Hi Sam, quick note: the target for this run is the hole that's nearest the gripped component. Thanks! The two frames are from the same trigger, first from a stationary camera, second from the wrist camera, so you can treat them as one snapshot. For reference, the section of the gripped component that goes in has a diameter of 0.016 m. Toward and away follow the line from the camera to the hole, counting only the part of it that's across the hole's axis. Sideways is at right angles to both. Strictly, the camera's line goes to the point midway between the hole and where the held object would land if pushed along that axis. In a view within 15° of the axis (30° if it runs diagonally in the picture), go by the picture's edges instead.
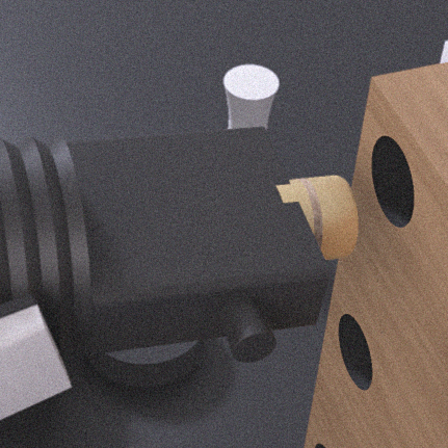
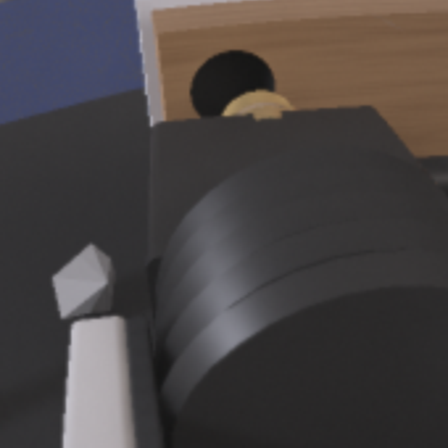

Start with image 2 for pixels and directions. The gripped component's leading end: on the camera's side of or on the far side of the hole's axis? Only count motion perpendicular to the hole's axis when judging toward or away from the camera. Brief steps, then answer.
Image 2: tip at (258, 128), hole at (233, 90)
Image 1: tip at (342, 216), hole at (392, 181)
Let g be the gap along the axis, d the offset away from image 2's camera, and s the offset to the right in image 2
s ≈ 1.4 mm
In image 2 it looks 8.8 mm out along the axis: 0.44 g + 0.9 d - 0.01 s = 8.8
In image 1 it looks 10.7 mm out along the axis: 0.91 g + 0.18 d - 0.37 s = 10.7
Solving: g = 11.5 mm, d = 4.2 mm
Answer: far side
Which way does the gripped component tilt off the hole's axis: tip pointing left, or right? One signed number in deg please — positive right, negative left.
2
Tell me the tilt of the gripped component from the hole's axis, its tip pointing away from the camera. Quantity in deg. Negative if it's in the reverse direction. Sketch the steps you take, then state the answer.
If it were straight, the gripped component would be seen about 30° from end-on
It's seen about 24° from end-on
Its rear end leans 30 - 24 = 6° towards the camera, so its tip points away from the camera
Answer: 6
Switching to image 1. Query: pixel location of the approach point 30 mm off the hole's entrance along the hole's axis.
(248, 214)
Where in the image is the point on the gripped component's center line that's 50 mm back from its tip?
(87, 243)
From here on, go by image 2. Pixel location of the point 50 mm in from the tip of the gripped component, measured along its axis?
(312, 278)
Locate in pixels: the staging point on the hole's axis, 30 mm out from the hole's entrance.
(266, 161)
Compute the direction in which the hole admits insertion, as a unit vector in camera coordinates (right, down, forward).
[-0.09, -0.59, 0.80]
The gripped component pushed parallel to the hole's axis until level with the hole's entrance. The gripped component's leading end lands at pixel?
(247, 103)
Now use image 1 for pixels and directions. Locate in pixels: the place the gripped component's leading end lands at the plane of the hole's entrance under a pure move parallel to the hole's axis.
(395, 204)
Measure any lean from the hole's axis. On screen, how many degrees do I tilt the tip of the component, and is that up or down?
7°, up
